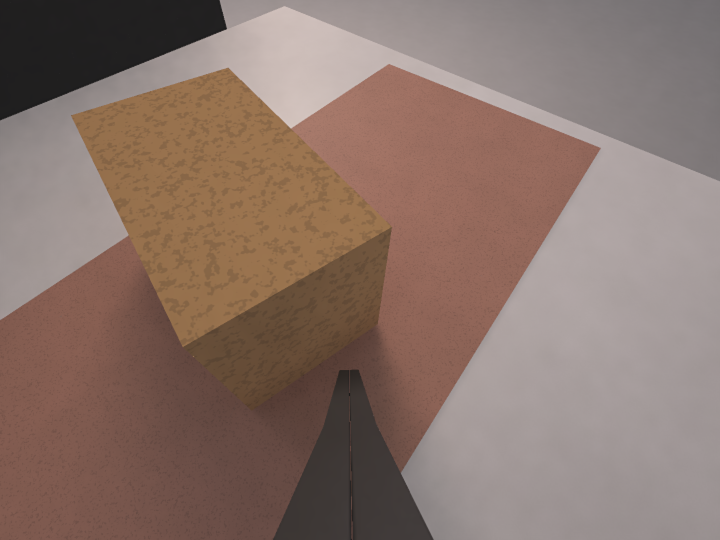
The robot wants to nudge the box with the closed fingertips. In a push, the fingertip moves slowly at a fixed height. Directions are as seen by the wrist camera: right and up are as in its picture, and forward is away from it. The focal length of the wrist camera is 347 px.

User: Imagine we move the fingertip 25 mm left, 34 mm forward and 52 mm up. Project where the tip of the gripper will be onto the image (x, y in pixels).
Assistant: [304, 266]

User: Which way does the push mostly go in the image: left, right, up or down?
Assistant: up

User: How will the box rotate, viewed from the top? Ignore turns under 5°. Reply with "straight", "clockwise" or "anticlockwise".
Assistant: anticlockwise
